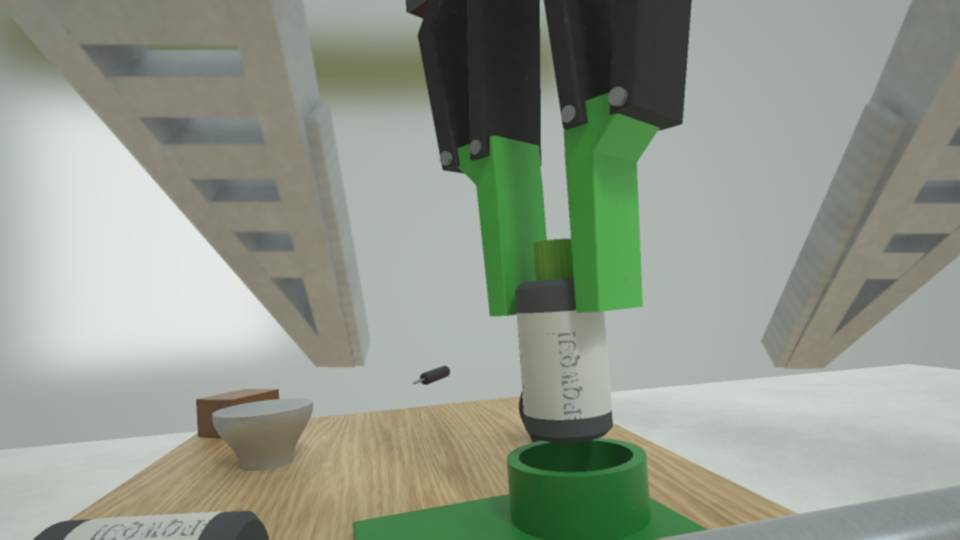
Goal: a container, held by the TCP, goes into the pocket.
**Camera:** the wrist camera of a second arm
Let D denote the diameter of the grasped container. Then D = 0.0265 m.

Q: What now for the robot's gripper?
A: It's lined up and straight, so guide it straight in.
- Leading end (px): [569, 433]
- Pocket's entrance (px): [575, 454]
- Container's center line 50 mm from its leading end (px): [556, 269]
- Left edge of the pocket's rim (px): [518, 456]
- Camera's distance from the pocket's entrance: 17.6 cm
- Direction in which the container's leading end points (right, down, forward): [0.07, 1.00, -0.03]
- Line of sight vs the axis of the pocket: 74 degrees
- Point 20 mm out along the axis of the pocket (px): [569, 387]
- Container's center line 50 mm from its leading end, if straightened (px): [556, 269]
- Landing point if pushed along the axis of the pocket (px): [570, 452]
